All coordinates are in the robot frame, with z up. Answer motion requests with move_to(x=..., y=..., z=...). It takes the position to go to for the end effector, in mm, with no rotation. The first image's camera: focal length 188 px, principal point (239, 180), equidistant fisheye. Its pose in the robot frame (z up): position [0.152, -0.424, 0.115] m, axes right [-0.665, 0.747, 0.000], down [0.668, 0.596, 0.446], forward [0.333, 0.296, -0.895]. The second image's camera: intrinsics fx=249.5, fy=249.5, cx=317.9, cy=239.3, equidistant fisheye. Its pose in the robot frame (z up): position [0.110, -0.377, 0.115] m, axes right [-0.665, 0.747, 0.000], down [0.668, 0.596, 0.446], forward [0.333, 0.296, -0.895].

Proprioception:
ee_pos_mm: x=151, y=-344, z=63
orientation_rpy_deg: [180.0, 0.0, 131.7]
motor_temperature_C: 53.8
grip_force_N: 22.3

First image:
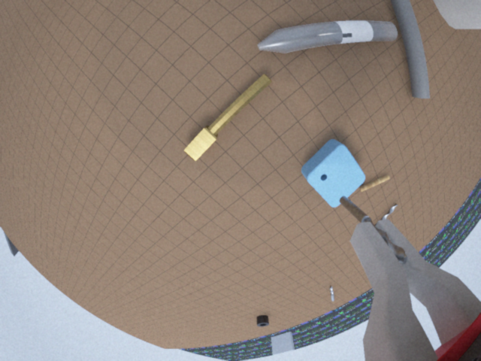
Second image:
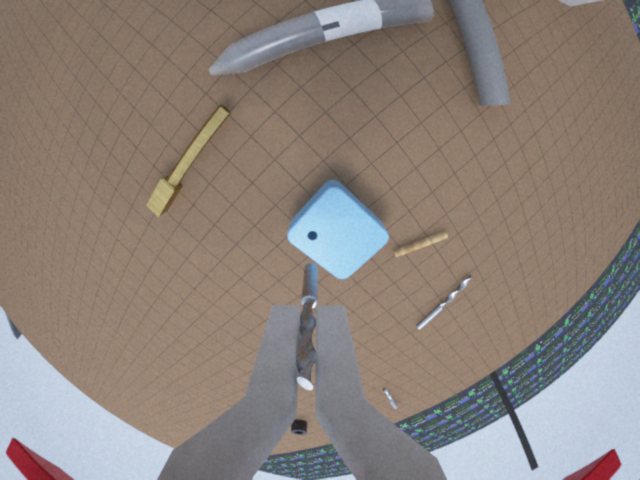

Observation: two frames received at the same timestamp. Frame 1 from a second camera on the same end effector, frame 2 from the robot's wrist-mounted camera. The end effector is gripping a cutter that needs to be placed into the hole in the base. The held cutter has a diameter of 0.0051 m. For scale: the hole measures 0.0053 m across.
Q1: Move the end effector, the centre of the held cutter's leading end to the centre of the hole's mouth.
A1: move_to(x=151, y=-344, z=33)
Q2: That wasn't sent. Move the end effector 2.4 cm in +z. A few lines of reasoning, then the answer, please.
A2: Now at x=151, y=-344, z=63
Move by x=0, y=0, z=24
x: 151 + 0 = 151
y: -344 + 0 = -344
z: 63 + 24 = 87
=> move_to(x=151, y=-344, z=87)
